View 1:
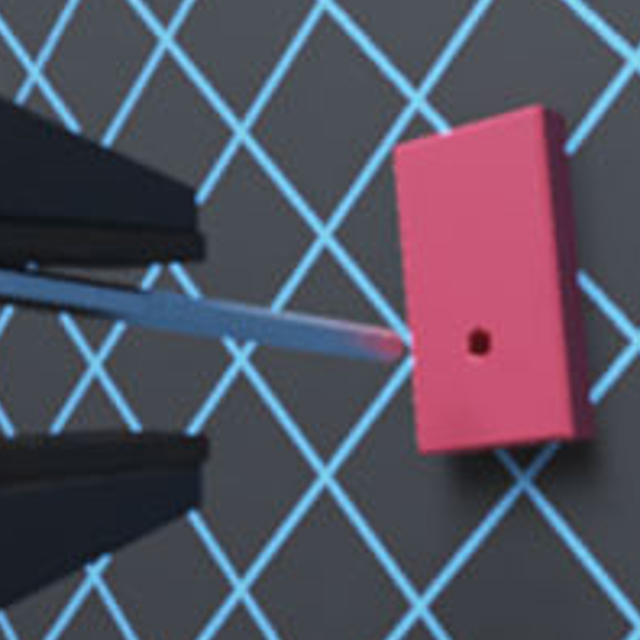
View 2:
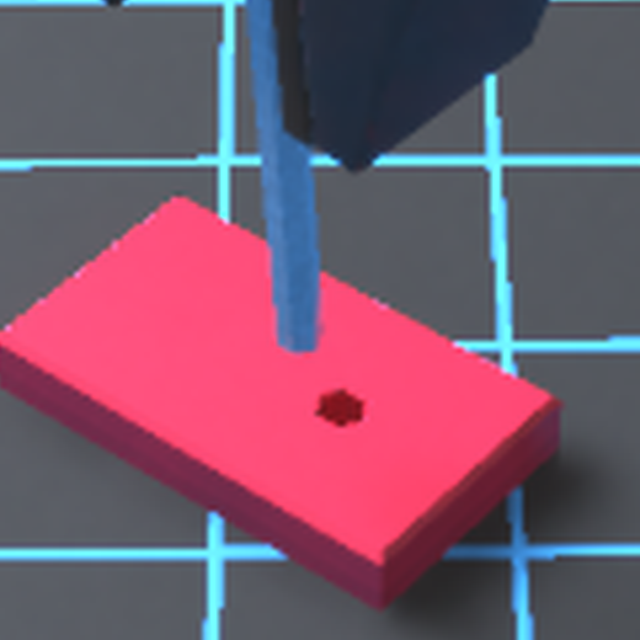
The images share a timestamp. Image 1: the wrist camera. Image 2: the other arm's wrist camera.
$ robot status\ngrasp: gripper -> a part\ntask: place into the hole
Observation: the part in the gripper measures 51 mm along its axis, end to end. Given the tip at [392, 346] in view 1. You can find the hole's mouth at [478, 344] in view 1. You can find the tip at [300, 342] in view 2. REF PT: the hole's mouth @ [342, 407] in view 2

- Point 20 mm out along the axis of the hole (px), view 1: [345, 336]
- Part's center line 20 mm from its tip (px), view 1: [240, 322]
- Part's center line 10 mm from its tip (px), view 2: [290, 214]
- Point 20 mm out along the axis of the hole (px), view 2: [344, 166]
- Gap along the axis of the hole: 8.6 mm
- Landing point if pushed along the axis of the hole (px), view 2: [301, 441]
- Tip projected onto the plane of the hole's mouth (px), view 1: [446, 349]
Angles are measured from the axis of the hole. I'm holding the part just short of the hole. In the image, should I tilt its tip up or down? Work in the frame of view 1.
Up
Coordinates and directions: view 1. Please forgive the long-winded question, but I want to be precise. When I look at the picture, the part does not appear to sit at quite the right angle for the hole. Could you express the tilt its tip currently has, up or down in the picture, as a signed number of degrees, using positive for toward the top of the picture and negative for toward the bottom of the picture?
-4°
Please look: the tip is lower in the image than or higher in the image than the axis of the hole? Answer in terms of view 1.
Lower
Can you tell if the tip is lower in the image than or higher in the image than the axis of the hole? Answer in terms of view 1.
Lower
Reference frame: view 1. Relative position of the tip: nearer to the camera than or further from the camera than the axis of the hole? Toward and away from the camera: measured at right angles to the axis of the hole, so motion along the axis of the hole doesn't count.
Further
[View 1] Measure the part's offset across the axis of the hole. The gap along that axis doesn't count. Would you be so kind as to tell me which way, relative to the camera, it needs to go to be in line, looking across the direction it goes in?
Toward the camera
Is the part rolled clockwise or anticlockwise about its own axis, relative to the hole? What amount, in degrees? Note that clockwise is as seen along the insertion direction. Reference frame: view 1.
Unclear from this view: somewhere between 16° clockwise and 14° anticlockwise. I'd look again from closer, or from another side.
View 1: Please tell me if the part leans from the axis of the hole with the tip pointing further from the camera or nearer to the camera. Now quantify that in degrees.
1° nearer
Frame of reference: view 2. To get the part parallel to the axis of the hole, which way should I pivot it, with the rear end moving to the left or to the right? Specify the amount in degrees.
3° right
